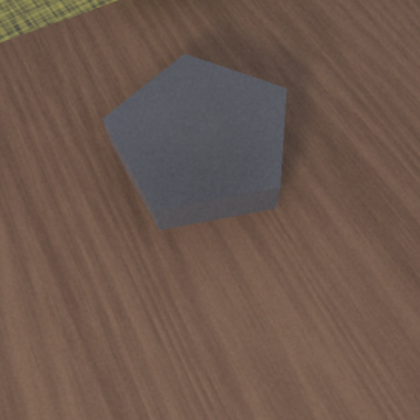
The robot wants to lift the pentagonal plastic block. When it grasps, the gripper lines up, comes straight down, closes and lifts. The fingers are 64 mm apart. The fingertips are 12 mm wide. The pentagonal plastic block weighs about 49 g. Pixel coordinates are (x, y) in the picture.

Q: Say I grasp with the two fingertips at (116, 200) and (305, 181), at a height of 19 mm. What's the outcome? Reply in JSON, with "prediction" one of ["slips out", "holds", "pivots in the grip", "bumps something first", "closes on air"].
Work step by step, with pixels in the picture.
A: Way in: clear.
Between the pads: nothing. They close 3 mm short of it.
Answer: {"prediction": "closes on air"}
